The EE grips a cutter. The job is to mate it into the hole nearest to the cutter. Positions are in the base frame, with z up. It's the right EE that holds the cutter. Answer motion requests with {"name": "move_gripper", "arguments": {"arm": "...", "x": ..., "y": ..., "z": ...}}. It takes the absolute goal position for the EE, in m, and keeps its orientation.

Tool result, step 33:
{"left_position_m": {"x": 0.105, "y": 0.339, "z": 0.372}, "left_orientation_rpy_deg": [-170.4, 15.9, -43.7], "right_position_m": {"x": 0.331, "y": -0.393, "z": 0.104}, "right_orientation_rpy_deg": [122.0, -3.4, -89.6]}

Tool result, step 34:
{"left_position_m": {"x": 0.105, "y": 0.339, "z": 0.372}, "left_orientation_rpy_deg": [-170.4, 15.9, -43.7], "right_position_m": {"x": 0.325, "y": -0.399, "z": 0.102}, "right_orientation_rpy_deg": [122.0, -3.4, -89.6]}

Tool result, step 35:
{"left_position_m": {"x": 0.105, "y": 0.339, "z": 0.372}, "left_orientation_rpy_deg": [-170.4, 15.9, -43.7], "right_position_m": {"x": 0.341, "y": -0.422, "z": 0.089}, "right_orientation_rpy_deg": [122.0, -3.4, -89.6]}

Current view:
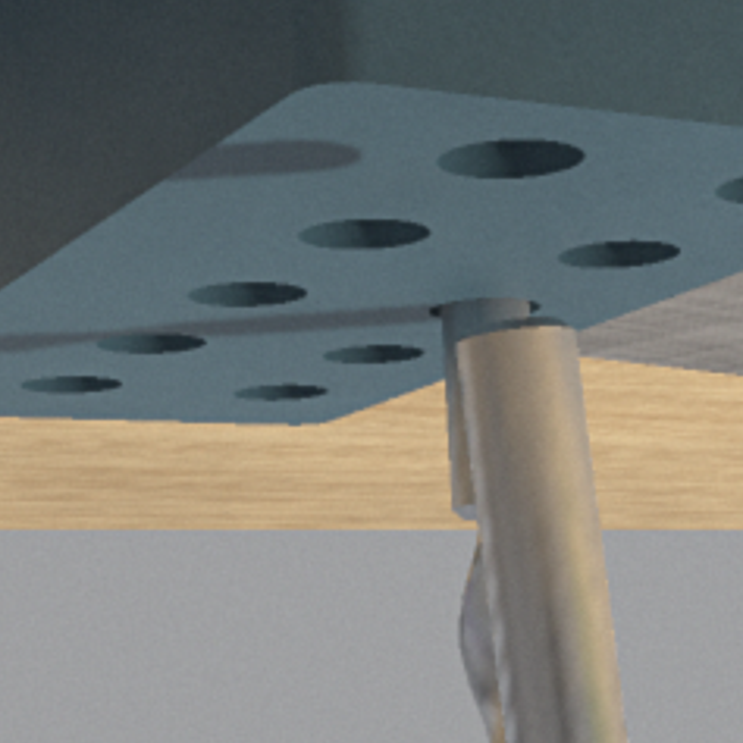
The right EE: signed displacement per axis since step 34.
{"x": 0.016, "y": -0.023, "z": -0.013}
